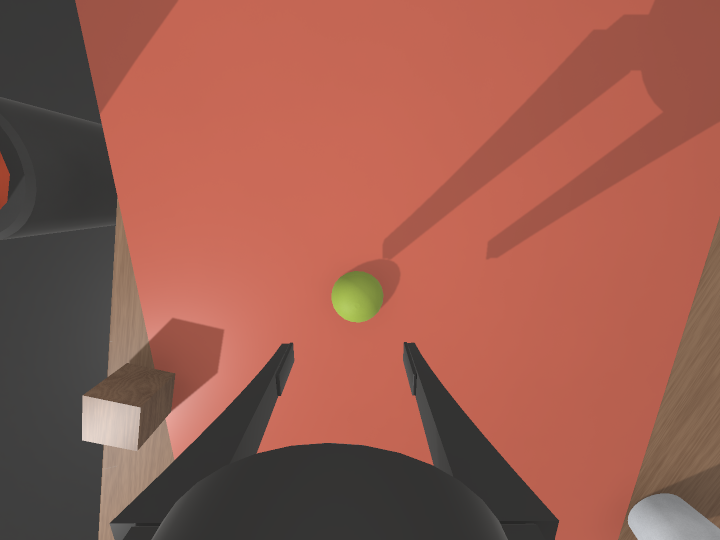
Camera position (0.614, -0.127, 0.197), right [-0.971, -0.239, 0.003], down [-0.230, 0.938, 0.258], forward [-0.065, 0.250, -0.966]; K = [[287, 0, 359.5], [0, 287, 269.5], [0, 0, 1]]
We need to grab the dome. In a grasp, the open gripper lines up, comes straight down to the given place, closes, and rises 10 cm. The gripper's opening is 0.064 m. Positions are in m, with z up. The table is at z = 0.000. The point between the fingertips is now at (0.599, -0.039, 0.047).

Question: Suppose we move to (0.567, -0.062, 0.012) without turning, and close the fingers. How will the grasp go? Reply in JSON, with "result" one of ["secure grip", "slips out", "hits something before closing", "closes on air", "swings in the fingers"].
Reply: {"result": "hits something before closing"}

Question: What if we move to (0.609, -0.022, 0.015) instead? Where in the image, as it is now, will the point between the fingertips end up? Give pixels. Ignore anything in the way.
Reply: (330, 344)

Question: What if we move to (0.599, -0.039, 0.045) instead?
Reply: (348, 349)
